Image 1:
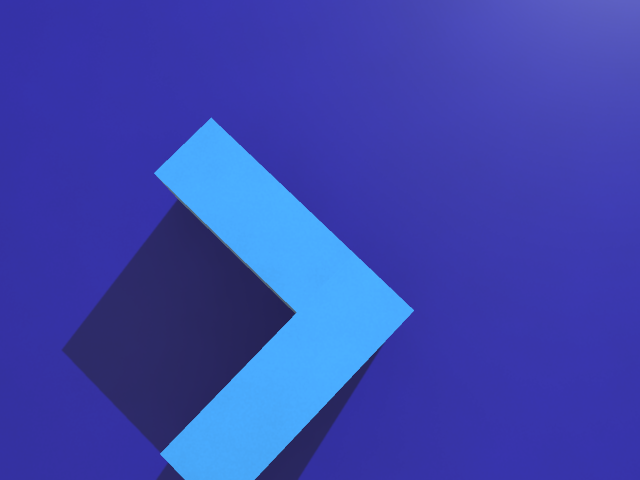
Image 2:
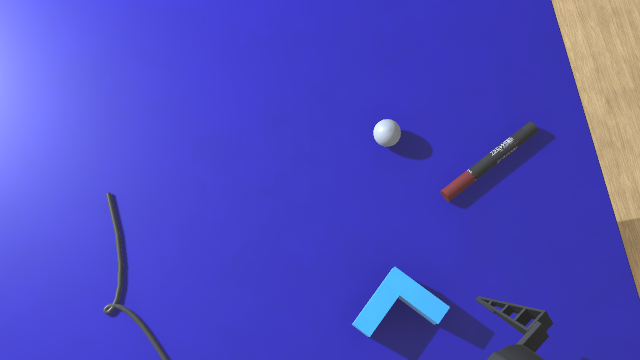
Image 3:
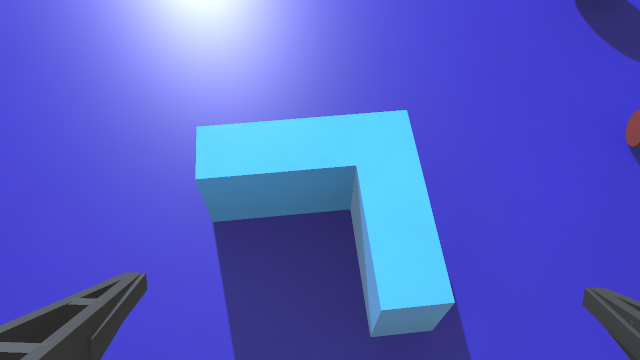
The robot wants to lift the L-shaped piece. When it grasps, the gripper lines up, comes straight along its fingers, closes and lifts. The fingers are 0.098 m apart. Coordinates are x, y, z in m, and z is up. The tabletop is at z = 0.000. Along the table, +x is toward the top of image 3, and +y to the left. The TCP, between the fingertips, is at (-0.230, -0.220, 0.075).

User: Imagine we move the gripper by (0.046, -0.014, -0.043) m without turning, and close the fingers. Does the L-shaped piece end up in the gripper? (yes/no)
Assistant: yes
